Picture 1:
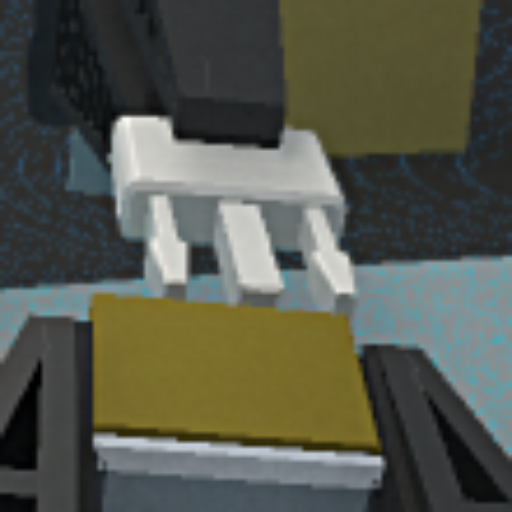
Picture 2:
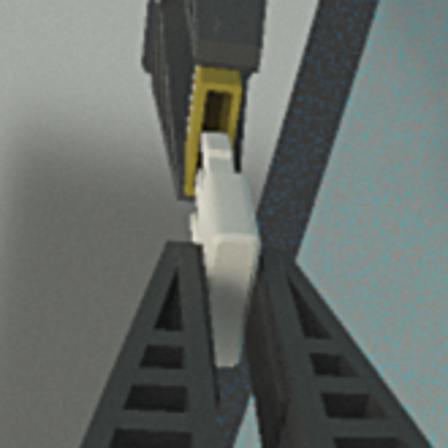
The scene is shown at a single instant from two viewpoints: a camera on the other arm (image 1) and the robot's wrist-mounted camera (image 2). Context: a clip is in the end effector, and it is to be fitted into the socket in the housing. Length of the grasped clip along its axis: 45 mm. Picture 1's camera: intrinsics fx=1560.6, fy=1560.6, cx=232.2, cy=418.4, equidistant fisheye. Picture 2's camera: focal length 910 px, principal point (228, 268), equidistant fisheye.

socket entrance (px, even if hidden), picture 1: (215, 338)
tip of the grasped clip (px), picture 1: (259, 308)
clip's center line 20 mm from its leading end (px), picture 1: (236, 228)
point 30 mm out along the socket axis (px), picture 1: (200, 204)
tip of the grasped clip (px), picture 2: (209, 179)
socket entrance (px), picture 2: (212, 142)
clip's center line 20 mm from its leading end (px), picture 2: (215, 229)
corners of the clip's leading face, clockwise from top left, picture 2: (203, 132), (228, 134), (215, 223), (191, 221)
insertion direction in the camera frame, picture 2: [-0.02, -0.59, 0.81]
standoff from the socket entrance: 6.6 mm
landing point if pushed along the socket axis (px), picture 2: (209, 163)
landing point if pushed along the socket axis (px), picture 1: (264, 341)

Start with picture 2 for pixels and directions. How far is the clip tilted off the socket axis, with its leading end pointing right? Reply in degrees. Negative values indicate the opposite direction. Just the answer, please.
-3

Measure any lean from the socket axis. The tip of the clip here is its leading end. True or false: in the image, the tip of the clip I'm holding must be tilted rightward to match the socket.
True

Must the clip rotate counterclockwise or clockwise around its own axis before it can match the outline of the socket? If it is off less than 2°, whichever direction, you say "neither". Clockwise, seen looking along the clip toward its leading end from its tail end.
neither

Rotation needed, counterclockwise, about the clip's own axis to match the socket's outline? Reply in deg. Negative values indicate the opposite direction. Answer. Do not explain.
0

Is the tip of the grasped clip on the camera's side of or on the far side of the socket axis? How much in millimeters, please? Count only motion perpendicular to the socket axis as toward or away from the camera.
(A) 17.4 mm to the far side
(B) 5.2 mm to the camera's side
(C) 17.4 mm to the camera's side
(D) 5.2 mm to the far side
D

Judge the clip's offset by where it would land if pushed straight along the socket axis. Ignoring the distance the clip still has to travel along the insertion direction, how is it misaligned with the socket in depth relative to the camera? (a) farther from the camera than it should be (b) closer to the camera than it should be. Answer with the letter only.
a

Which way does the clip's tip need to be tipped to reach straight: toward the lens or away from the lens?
Toward the lens, by 2°.

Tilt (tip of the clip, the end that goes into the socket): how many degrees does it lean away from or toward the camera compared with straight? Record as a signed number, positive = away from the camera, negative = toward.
2°

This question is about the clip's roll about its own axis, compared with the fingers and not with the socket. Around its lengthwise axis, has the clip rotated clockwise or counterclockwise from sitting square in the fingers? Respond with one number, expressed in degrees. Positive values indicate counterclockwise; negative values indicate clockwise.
0

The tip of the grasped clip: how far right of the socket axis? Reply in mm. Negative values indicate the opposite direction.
-0.8

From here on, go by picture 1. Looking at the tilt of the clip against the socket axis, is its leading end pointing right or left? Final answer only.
right

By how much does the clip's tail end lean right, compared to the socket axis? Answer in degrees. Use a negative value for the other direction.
-3
